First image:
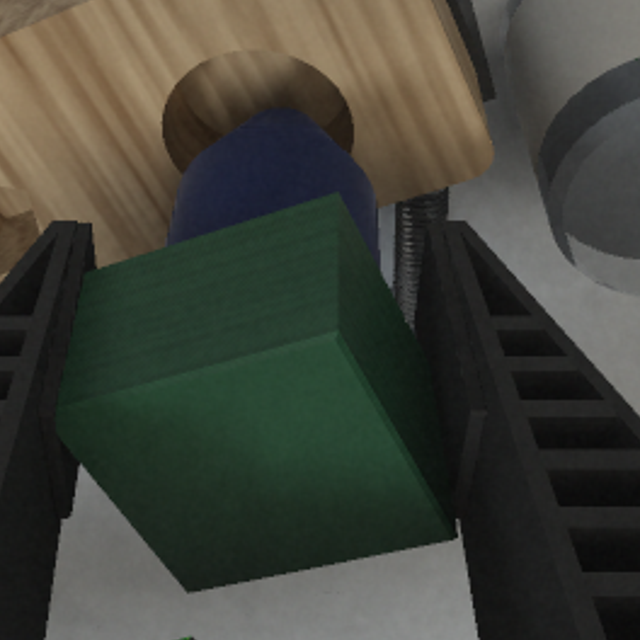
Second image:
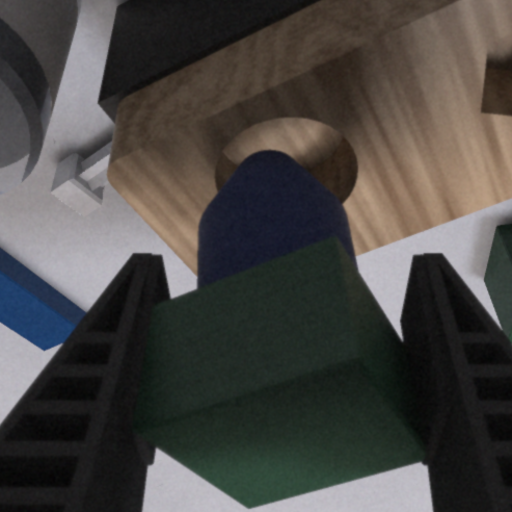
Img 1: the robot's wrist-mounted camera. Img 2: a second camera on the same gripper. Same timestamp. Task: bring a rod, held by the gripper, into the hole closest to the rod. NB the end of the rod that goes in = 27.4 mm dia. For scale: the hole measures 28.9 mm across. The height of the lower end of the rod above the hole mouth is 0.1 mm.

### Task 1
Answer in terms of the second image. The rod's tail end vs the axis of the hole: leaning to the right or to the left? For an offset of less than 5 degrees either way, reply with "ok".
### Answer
ok
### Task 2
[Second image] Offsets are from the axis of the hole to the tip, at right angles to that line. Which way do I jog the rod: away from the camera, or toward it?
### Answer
away
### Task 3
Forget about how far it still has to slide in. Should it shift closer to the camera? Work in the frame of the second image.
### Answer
No
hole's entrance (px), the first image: (257, 133)
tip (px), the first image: (281, 141)
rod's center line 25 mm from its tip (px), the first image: (272, 254)
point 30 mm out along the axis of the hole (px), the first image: (240, 271)
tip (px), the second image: (268, 174)
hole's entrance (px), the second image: (286, 177)
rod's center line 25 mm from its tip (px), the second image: (277, 268)
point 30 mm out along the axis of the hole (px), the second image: (301, 293)
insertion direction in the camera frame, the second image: [-0.08, -0.73, 0.68]
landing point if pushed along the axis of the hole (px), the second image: (268, 173)
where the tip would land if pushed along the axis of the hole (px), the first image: (281, 140)
